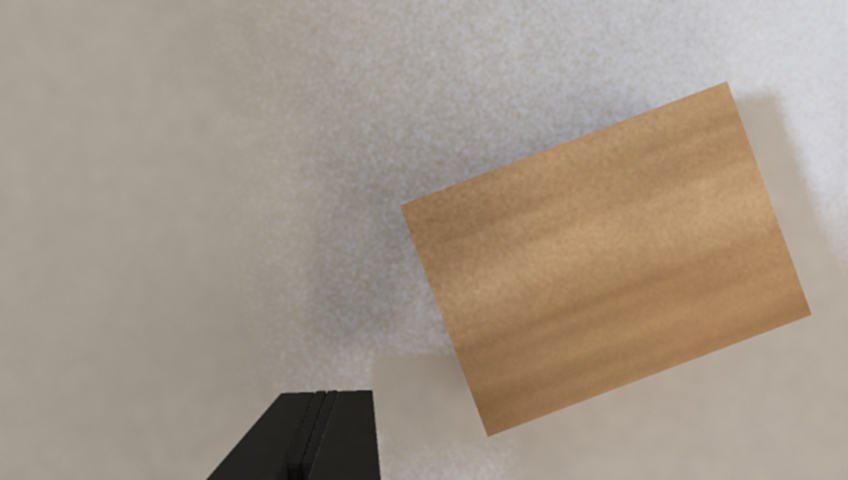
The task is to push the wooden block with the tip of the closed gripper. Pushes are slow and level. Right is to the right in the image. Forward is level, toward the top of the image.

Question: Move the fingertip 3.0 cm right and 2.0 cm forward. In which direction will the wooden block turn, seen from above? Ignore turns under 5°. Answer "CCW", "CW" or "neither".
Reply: neither

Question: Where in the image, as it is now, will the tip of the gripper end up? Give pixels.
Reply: [485, 327]

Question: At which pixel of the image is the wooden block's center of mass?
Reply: [583, 256]
